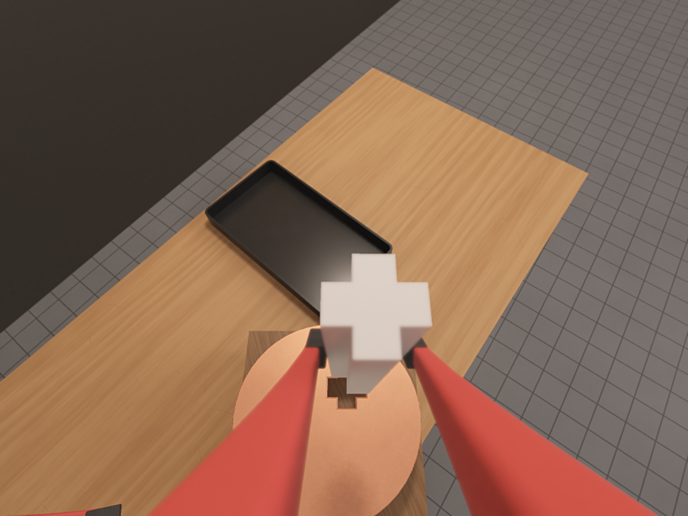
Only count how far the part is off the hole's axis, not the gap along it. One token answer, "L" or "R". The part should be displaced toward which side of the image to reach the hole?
L
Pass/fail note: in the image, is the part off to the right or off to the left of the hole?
Off to the right
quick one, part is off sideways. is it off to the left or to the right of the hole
to the right
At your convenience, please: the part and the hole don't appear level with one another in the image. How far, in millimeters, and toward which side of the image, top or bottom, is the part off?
Toward the bottom, 3.6 mm
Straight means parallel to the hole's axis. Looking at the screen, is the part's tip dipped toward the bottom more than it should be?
No
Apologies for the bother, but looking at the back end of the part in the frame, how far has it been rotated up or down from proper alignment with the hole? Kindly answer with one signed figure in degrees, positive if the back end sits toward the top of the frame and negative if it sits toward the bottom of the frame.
-4°
